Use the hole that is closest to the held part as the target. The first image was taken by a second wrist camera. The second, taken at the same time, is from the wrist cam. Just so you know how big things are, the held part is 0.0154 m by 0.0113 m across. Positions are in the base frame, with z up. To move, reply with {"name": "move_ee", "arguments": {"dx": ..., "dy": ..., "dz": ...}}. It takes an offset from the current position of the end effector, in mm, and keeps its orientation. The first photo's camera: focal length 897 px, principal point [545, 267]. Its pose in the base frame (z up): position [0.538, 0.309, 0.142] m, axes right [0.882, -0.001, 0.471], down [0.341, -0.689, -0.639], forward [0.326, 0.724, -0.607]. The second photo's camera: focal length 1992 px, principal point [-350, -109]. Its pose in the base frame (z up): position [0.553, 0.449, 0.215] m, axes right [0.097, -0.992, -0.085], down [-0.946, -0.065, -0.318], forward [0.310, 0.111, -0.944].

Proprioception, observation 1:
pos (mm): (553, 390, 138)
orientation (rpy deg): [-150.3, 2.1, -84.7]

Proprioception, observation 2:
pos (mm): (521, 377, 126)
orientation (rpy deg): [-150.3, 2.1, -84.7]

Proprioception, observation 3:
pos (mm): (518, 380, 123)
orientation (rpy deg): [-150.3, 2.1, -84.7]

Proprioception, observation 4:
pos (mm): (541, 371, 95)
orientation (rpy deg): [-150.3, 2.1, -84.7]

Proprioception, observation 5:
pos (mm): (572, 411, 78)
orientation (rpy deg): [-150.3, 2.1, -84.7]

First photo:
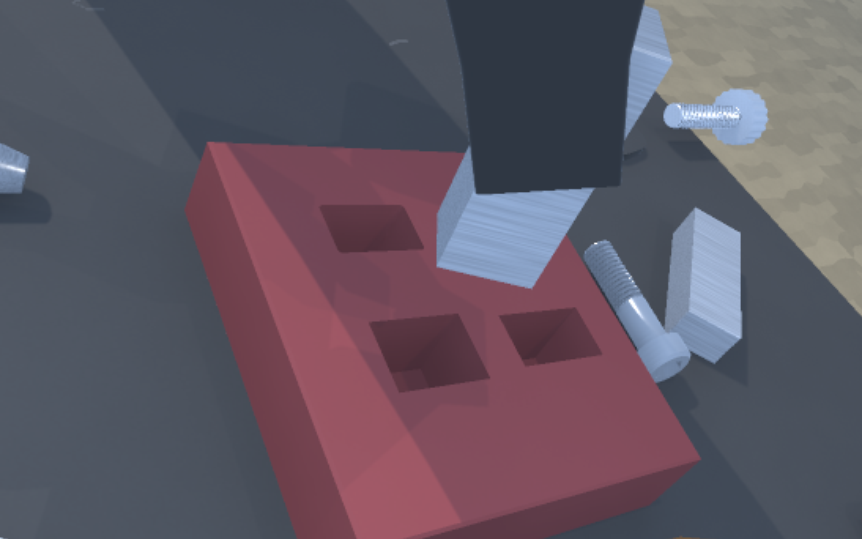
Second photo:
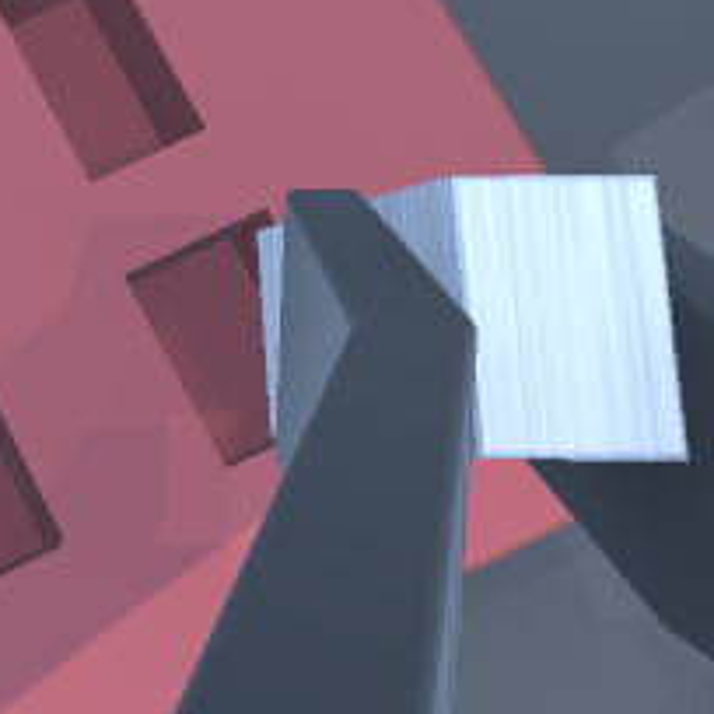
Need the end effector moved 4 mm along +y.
{"name": "move_ee", "arguments": {"dx": 0, "dy": 4, "dz": 0}}
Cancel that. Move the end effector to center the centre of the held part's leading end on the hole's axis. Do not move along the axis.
{"name": "move_ee", "arguments": {"dx": 2, "dy": 2, "dz": 0}}
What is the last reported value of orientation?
[-150.3, 2.1, -84.7]
